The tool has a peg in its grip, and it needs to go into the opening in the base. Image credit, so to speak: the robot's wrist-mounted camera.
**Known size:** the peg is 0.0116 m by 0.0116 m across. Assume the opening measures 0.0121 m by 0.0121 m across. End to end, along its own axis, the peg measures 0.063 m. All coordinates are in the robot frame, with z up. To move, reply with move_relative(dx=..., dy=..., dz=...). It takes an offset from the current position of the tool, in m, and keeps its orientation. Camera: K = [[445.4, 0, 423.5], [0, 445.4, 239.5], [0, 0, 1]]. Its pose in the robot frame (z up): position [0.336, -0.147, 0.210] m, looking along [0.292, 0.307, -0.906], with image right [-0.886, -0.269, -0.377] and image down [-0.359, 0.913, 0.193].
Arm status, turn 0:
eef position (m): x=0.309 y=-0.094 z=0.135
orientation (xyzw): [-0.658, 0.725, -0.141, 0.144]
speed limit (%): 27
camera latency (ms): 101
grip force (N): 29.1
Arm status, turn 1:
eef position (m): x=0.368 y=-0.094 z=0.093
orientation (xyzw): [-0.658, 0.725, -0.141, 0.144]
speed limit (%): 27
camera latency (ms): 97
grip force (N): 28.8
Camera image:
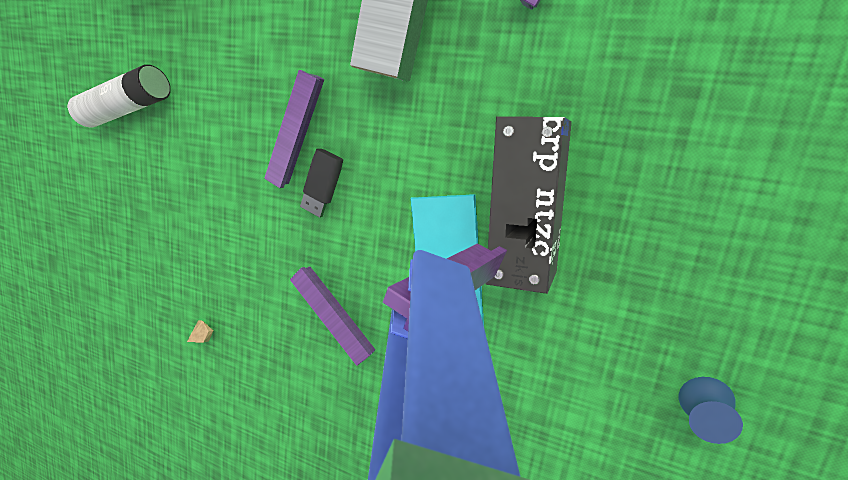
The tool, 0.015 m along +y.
move_relative(dx=0.000, dy=0.015, dz=0.000)

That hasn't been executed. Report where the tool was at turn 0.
x=0.309 y=-0.094 z=0.135

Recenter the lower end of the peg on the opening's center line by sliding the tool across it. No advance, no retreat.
move_relative(dx=-0.007, dy=-0.010, dz=0.000)
